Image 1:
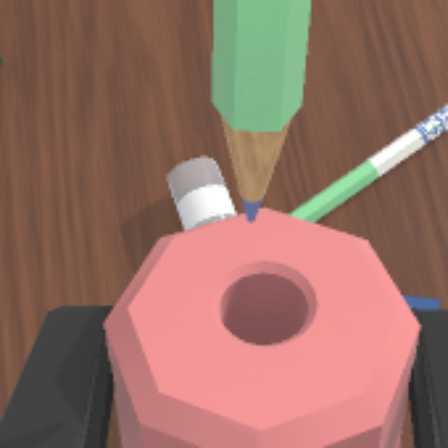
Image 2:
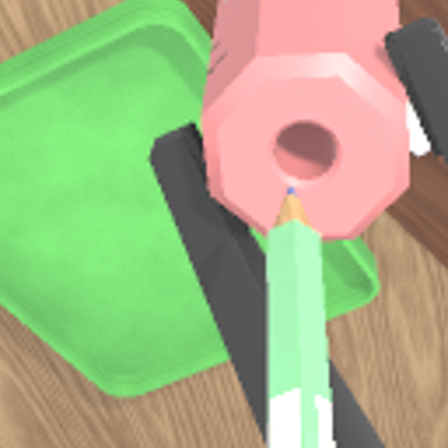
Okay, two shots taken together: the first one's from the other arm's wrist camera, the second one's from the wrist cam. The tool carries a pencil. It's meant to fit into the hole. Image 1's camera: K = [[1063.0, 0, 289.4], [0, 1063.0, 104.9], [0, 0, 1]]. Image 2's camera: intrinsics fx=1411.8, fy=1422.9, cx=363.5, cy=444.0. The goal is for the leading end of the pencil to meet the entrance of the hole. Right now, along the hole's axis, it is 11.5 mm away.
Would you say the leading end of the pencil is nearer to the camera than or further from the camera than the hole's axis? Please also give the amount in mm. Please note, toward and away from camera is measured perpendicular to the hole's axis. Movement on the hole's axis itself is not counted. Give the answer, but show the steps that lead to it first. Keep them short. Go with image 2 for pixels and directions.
Image 2: leading end at (290, 188), hole at (304, 154)
Image 1: leading end at (250, 219), hole at (263, 302)
Let g be the gap along the axis, d the offset away from image 2's camera, and s the offset to the right in image 2
s ≈ -1.9 mm
In image 2 it looks 4.8 mm out along the axis: 0.46 g + 0.89 d + 0.01 s = 4.8
In image 1 it looks 8.0 mm out along the axis: 0.61 g - 0.7 d - 0.37 s = 8.0
Solving: g = 11.4 mm, d = -0.5 mm
So: 0.5 mm nearer
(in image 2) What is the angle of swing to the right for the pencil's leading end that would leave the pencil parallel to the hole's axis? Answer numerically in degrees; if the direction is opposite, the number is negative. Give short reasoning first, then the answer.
Leading end at (290, 188)
50 mm back along its center line: (298, 401)
If it were straight, that would be at (282, 400)
The difference has a component of 16.8 px to the right
At about 8.68 px/mm, that's 16.8 / 8.68 = 1.9 mm
Its back end leans asin(1.9 / 50) = 2° that way, so its leading end points to the left
So: 2
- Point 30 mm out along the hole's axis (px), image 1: (267, 85)
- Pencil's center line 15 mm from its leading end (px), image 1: (256, 108)
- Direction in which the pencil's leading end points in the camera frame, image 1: [-0.06, 0.73, 0.68]
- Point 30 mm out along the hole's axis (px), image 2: (301, 260)
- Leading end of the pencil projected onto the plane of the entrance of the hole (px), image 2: (292, 151)
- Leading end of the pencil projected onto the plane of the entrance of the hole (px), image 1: (250, 292)
